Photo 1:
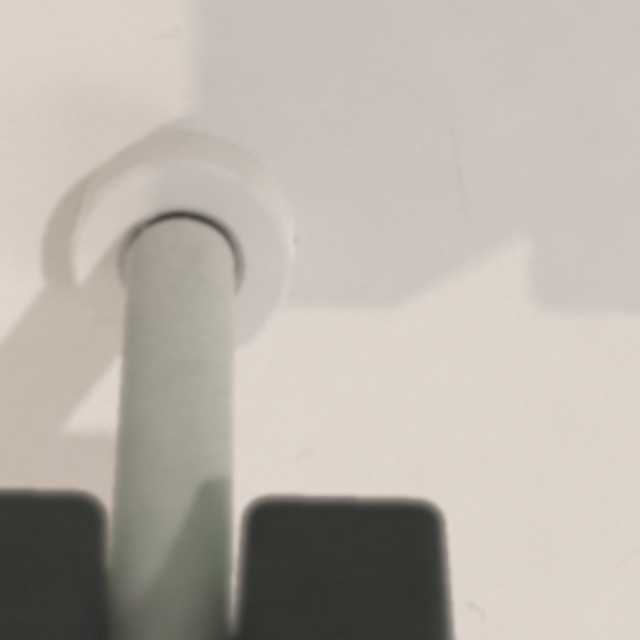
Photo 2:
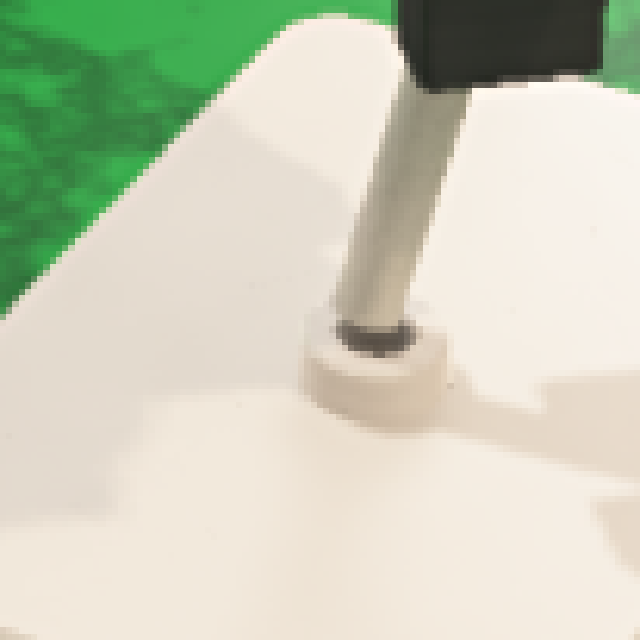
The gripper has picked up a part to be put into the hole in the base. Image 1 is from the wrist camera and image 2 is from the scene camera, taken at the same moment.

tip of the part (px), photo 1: (180, 262)
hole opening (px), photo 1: (181, 265)
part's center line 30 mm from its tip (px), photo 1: (169, 613)
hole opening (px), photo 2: (376, 331)
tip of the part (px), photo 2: (365, 311)
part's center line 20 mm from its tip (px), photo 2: (428, 111)
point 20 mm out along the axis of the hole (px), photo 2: (388, 137)
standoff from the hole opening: 2.2 mm
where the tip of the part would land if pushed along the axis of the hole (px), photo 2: (364, 331)
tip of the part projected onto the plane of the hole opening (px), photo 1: (182, 249)
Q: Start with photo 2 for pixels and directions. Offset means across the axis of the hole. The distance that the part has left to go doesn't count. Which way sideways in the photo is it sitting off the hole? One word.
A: left
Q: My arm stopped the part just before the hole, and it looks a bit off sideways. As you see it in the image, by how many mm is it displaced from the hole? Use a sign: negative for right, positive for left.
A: +1.1 mm
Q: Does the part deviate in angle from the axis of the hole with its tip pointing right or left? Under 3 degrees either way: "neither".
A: left
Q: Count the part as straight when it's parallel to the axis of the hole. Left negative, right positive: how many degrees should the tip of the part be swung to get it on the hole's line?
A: 12°
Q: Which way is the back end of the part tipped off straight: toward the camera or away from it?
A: The back end is tipped away from the camera.
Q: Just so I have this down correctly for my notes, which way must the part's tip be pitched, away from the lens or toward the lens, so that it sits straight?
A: Away
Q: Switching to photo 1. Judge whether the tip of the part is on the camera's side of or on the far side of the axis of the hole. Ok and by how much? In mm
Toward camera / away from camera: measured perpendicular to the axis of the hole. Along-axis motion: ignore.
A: camera's side, 1.1 mm
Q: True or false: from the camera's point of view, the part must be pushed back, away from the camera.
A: True
